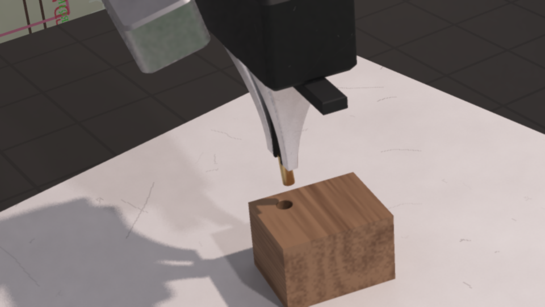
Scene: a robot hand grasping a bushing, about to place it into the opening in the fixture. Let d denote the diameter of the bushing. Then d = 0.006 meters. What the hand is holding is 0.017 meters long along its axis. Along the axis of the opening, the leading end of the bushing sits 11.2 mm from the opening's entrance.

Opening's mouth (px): [284, 204]
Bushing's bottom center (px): [288, 182]
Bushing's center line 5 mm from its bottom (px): [287, 173]
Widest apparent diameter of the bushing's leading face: 13 px
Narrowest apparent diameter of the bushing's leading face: 7 px
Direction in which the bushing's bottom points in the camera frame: [0.16, 0.82, 0.55]
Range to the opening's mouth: 59.8 cm
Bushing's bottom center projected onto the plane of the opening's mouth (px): [290, 201]
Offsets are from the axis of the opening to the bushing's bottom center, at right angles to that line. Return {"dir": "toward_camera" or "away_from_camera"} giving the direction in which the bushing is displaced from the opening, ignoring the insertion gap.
{"dir": "away_from_camera"}
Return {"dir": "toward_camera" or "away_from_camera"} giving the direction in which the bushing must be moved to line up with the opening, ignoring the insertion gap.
{"dir": "toward_camera"}
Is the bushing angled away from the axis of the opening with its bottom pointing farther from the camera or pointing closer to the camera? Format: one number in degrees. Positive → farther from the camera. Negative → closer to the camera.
2
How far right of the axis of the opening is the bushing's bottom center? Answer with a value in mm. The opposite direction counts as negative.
3.1
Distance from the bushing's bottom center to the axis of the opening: 3.6 mm
